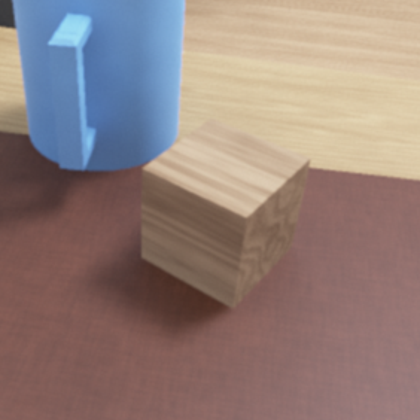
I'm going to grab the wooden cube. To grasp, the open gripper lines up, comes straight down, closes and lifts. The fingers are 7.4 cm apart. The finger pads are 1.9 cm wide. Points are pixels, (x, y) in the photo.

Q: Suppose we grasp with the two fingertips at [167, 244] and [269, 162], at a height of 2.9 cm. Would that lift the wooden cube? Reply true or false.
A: true
